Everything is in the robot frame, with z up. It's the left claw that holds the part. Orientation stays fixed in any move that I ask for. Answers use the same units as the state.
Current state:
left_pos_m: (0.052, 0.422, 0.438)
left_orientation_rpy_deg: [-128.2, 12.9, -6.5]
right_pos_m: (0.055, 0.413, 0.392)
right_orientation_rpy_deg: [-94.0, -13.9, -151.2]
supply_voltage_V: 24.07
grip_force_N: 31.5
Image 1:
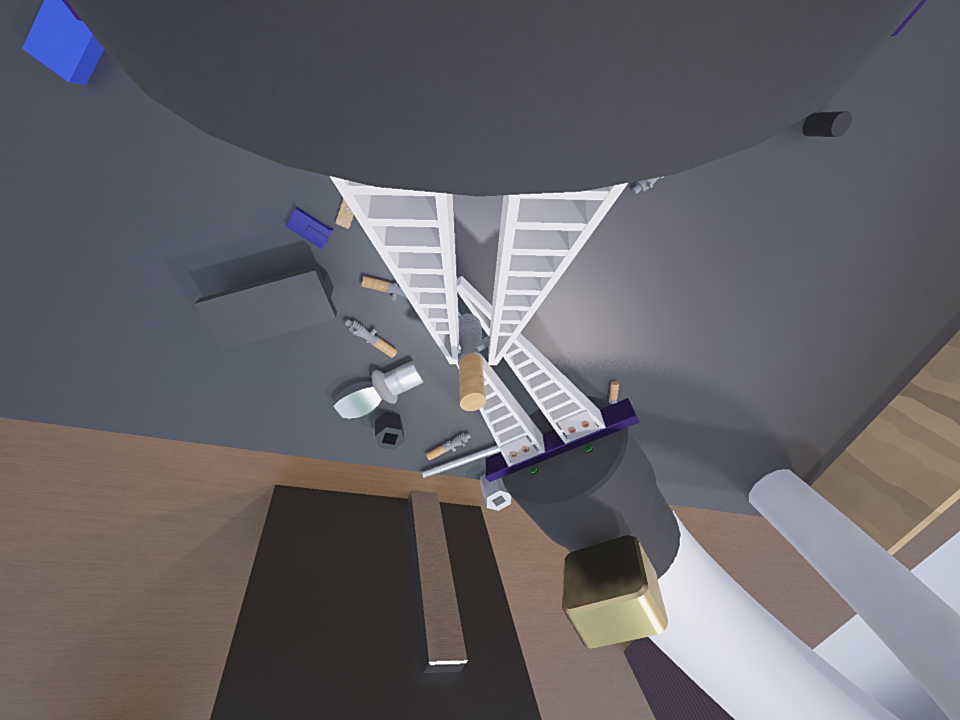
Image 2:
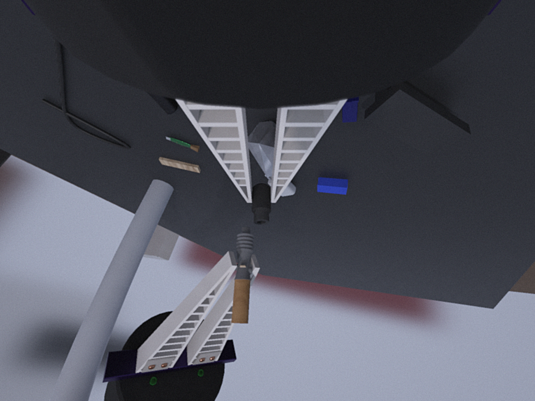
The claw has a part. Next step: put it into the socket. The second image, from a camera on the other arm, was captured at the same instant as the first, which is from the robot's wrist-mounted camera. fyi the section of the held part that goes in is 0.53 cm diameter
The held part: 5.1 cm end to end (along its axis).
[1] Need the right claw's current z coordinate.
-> 0.392 m
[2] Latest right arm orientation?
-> [-94.0, -13.9, -151.2]
